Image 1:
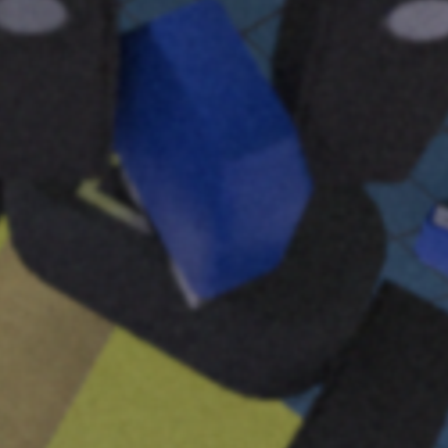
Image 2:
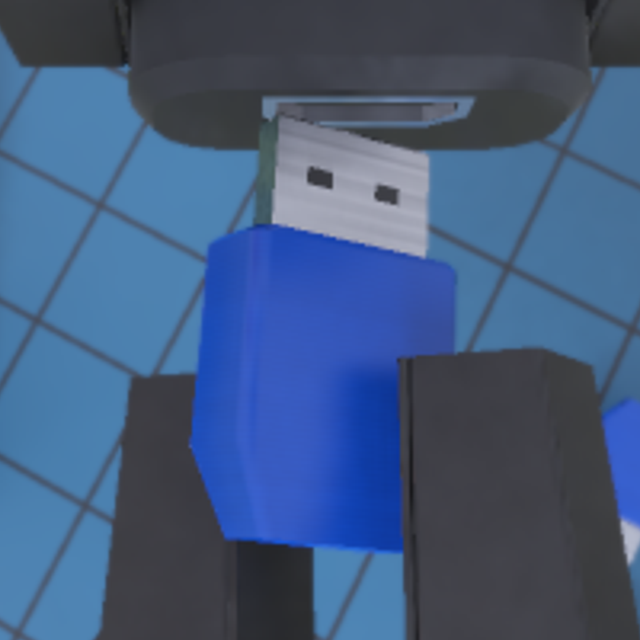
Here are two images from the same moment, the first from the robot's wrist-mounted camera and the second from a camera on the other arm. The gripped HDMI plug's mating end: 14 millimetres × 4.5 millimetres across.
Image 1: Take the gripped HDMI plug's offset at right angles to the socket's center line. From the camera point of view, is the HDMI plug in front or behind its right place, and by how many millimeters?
In front, 4 mm

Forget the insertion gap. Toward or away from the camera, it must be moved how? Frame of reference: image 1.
Away from the camera

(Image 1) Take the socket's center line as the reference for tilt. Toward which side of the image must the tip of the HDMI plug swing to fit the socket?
Right

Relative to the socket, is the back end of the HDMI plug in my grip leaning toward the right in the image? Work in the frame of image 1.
Yes

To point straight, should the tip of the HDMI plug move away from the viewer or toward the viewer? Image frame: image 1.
toward

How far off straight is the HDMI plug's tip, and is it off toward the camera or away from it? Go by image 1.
2.4°, away from the camera

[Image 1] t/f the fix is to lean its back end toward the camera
false

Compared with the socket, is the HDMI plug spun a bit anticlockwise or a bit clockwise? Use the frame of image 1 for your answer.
clockwise

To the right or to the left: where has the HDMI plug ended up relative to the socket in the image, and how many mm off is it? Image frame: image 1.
To the right, 1 mm
